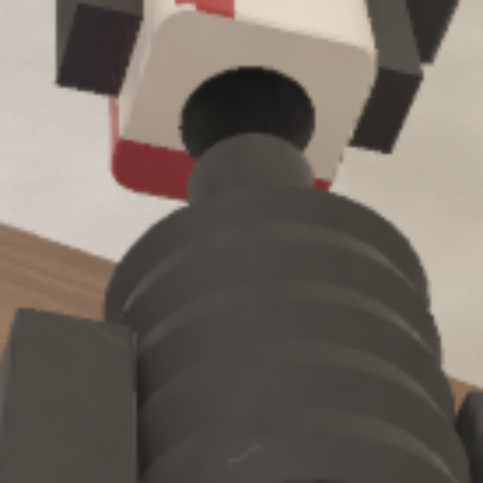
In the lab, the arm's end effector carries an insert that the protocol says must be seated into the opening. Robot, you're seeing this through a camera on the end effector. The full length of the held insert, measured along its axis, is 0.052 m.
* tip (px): [250, 182]
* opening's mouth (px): [247, 123]
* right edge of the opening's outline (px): [315, 115]
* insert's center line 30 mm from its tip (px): [275, 400]
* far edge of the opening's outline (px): [253, 178]
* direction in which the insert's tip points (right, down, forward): [-0.02, -0.64, 0.77]
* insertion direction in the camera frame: [-0.02, -0.64, 0.77]
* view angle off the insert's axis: 37°
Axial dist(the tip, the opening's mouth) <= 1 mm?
no
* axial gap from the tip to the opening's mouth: 10.4 mm
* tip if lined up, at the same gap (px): [254, 186]
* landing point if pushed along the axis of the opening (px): [243, 120]
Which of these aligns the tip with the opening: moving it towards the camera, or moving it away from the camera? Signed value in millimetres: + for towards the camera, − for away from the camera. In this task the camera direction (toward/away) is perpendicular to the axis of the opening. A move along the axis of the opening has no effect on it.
-0.5
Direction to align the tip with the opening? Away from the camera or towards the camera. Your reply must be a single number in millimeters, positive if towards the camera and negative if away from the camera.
-0.5
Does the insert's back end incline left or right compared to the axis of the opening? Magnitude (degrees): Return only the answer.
0°
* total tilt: 0°
